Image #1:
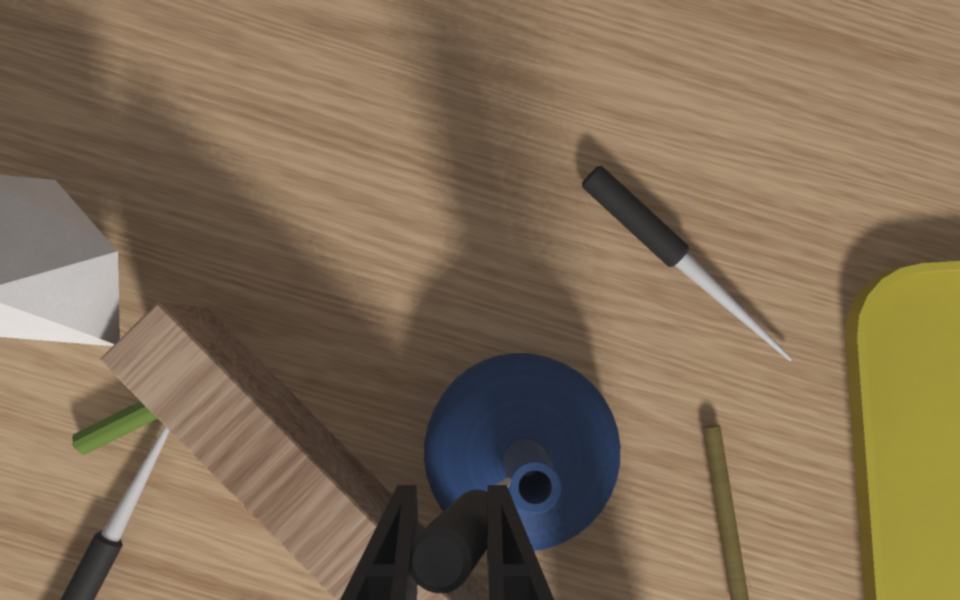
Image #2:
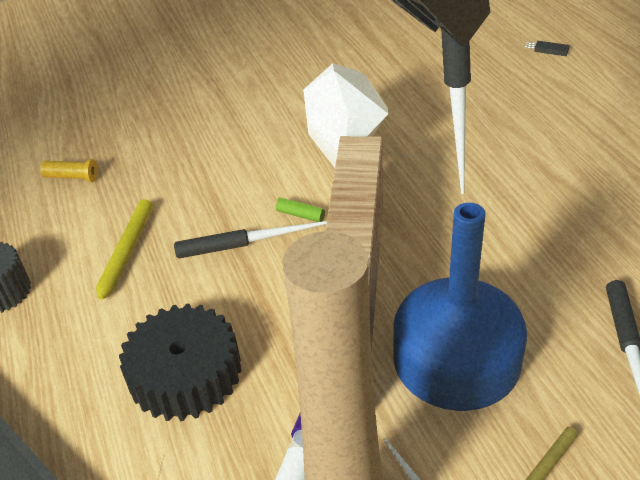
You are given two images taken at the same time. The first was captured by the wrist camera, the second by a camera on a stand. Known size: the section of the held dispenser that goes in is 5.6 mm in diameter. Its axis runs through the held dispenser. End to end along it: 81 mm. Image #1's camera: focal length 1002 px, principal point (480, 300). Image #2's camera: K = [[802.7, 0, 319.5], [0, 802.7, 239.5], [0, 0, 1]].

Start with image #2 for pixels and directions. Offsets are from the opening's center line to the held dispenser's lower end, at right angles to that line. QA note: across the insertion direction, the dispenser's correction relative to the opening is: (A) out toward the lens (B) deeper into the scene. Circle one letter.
A
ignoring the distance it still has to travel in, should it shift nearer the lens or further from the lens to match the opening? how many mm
nearer the lens, 5.4 mm
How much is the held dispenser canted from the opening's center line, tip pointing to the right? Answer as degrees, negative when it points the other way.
+6
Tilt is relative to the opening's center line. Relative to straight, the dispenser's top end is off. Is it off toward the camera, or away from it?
away
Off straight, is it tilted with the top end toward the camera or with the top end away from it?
Top away
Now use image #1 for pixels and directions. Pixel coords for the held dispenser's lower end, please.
(508, 480)
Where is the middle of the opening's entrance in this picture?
(535, 487)
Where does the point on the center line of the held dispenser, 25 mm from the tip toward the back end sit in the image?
(493, 497)
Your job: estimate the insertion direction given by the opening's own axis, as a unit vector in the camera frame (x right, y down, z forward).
[0.00, 0.04, 1.00]
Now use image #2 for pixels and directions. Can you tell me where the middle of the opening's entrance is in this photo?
(469, 212)
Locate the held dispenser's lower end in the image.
(462, 193)
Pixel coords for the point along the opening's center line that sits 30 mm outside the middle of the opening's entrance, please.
(475, 145)
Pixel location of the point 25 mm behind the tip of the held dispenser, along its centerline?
(460, 133)
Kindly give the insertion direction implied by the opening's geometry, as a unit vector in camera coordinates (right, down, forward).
[0.06, 0.72, 0.69]
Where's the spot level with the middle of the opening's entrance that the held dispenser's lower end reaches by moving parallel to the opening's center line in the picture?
(462, 201)
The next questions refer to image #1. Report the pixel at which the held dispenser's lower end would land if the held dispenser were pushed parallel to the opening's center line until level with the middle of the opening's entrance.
(508, 477)
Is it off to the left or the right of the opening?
left
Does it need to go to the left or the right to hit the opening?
right
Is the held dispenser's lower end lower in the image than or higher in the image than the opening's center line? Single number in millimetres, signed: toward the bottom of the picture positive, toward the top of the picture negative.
-2.1
